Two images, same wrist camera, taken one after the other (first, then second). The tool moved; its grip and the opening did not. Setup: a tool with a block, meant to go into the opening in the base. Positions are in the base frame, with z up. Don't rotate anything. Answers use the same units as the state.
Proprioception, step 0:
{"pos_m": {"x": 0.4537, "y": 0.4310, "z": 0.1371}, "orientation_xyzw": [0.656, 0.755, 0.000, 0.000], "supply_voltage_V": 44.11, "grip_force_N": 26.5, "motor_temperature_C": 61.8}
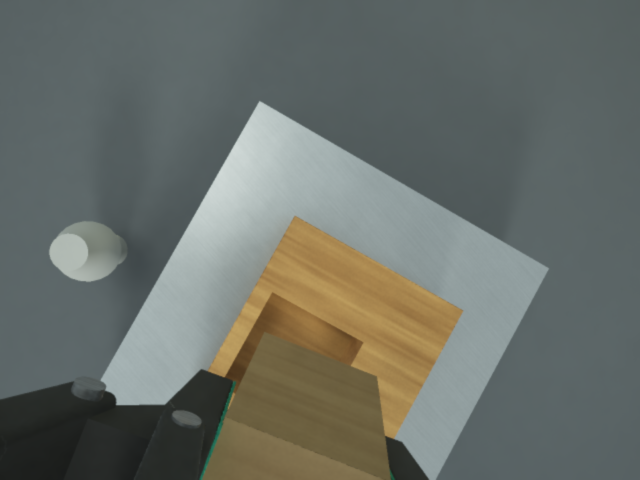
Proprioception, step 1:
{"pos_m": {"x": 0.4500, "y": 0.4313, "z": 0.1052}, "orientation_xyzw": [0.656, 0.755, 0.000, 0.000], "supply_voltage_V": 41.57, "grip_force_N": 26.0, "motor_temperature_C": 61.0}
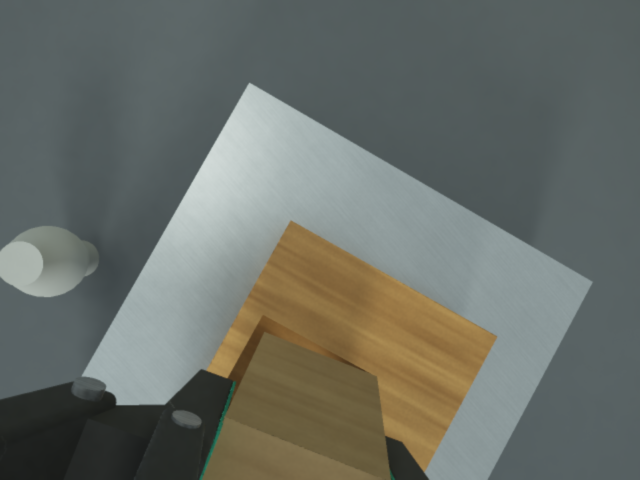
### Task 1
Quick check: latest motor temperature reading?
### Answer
61.0 C
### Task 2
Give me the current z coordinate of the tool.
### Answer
0.1052 m
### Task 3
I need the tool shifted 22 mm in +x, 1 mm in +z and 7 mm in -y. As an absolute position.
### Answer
{"x": 0.4720, "y": 0.4243, "z": 0.1062}
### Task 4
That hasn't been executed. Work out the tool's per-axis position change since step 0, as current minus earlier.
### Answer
{"x": -0.0037, "y": 0.0003, "z": -0.0319}
